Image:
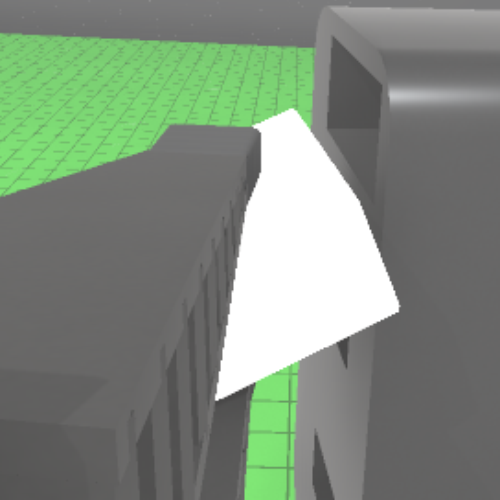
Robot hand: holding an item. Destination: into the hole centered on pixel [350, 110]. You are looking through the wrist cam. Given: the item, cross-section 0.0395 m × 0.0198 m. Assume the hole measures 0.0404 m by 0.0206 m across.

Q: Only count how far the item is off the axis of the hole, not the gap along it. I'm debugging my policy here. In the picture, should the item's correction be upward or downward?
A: Upward
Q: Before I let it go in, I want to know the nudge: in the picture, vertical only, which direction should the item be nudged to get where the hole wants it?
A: Up
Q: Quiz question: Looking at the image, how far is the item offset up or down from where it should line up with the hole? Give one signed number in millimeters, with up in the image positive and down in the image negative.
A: -15.2 mm
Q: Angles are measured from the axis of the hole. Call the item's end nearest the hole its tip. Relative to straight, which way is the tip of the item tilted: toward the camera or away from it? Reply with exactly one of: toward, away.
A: toward
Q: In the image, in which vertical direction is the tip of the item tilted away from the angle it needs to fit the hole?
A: Up
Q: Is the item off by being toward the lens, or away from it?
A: Toward the lens, 15.1 mm.
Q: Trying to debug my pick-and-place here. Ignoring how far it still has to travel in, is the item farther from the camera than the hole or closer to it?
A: Closer
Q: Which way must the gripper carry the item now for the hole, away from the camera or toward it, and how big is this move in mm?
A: Away from the camera, 15.1 mm.
